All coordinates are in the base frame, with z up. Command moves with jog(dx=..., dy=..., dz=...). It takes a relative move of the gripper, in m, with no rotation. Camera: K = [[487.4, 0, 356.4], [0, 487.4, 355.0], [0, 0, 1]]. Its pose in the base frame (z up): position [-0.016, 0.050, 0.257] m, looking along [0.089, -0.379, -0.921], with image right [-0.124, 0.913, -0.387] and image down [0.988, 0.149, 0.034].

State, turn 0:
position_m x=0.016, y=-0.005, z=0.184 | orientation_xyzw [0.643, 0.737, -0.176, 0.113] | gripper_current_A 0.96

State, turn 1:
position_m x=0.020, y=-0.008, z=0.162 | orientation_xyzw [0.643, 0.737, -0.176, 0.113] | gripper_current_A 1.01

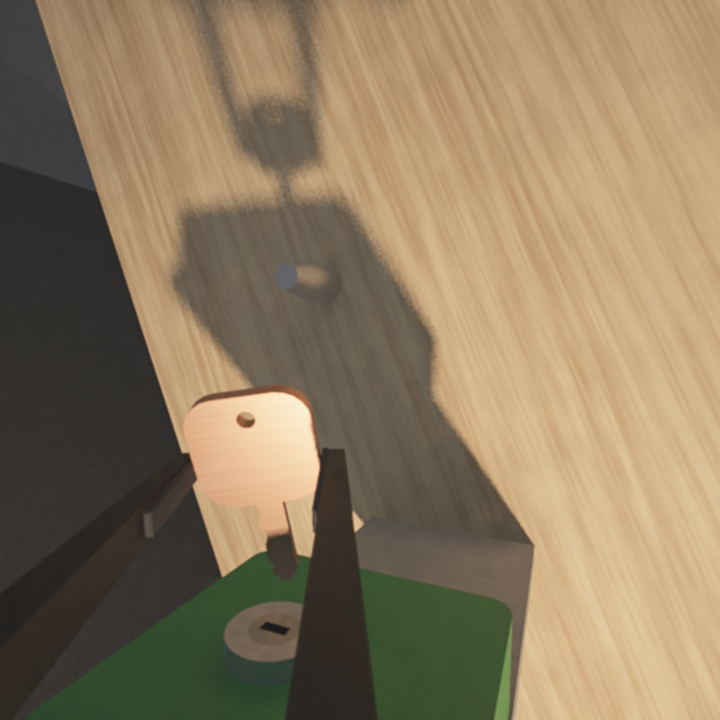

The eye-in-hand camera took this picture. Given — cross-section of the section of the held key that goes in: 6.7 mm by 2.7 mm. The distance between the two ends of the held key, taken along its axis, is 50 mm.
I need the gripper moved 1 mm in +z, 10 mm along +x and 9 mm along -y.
jog(dx=0.010, dy=-0.009, dz=0.001)
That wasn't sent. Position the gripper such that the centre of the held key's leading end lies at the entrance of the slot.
jog(dx=0.013, dy=0.000, dz=0.002)
